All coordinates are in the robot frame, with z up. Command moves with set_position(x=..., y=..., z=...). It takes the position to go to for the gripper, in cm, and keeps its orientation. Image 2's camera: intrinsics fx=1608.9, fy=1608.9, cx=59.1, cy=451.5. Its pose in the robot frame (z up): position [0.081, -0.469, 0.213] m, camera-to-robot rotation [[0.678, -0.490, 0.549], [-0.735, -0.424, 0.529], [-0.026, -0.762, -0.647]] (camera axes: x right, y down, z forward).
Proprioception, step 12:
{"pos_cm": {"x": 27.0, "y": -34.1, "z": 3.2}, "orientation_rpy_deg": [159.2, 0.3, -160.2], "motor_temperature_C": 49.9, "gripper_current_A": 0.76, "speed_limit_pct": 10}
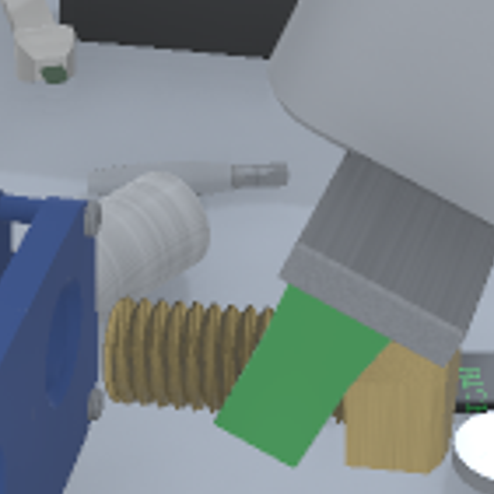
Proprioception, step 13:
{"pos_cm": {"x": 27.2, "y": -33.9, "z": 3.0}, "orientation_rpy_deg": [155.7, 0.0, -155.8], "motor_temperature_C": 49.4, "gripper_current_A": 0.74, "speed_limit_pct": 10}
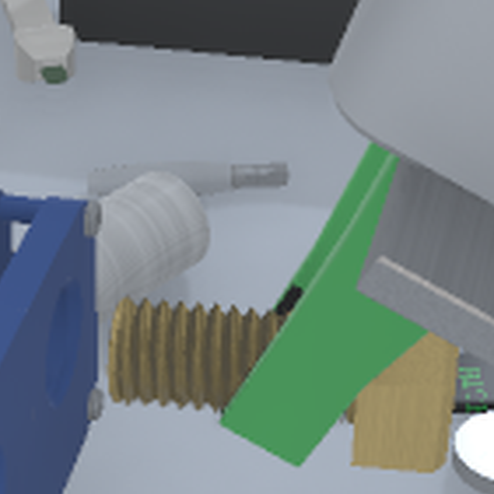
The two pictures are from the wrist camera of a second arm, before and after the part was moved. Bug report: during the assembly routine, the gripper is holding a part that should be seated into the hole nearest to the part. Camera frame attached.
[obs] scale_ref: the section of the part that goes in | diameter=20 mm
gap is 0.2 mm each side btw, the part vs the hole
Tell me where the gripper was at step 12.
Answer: {"x": 27.0, "y": -34.1, "z": 3.2}

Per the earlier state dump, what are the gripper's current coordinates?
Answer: {"x": 27.2, "y": -33.9, "z": 3.0}
